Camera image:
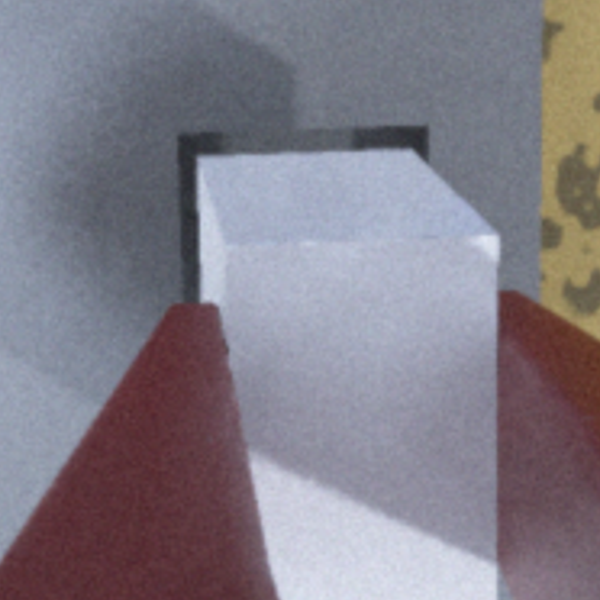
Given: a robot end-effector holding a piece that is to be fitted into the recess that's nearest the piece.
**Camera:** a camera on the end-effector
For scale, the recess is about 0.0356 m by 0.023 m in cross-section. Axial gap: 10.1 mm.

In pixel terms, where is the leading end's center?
[308, 327]

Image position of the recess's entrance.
[306, 318]

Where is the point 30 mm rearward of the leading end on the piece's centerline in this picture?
[350, 426]

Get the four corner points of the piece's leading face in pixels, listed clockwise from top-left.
[197, 156], [411, 149], [413, 490], [208, 500]

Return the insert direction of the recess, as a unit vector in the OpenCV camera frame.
[-0.07, -0.23, 0.97]

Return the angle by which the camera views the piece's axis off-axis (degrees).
15°

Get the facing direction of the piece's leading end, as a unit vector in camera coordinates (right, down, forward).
[-0.07, -0.23, 0.97]

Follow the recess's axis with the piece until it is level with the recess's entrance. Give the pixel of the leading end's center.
[296, 301]

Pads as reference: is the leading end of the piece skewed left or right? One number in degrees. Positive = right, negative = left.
0

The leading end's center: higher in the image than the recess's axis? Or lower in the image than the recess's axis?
Higher

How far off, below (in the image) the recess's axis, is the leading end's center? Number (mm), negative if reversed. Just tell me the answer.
-1.7
